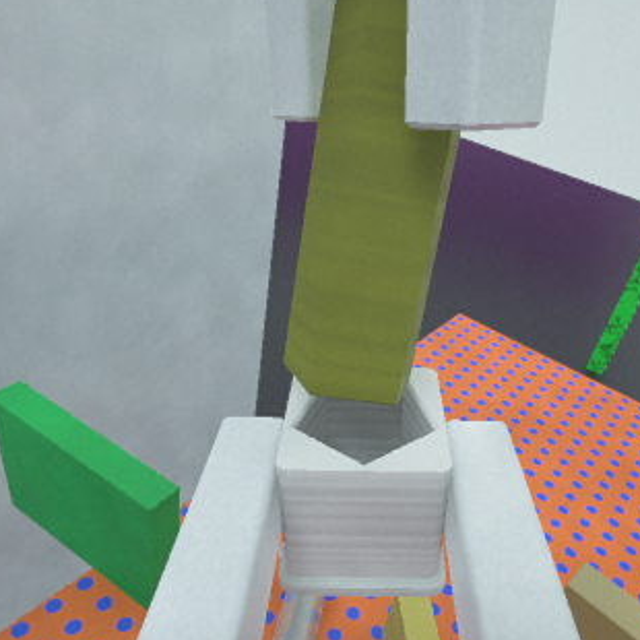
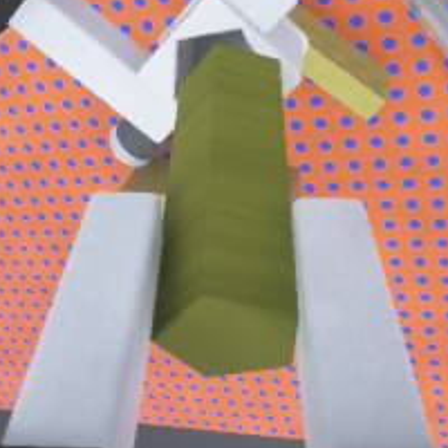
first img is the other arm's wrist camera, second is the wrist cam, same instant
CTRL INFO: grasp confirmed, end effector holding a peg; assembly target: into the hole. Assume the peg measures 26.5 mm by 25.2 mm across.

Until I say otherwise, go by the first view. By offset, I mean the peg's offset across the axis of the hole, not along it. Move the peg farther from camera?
No
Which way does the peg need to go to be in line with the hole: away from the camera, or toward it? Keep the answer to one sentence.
It needs to go toward the camera.
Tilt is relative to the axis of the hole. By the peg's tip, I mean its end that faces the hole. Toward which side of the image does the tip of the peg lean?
Left
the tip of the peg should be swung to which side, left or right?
right
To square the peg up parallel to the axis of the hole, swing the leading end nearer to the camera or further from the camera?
further
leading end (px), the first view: (348,381)
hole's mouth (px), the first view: (365,412)
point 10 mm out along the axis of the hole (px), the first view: (365,371)
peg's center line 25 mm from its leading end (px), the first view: (370,257)
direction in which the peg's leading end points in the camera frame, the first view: [-0.18, 0.95, 0.26]
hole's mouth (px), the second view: (218,77)
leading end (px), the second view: (234,83)
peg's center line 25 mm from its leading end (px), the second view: (232,152)
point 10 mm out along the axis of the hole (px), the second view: (212,90)
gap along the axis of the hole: 5 mm
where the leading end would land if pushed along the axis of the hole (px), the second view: (236,76)
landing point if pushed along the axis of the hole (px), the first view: (348,401)
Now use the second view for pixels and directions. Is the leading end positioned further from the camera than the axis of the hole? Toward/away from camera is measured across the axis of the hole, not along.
no
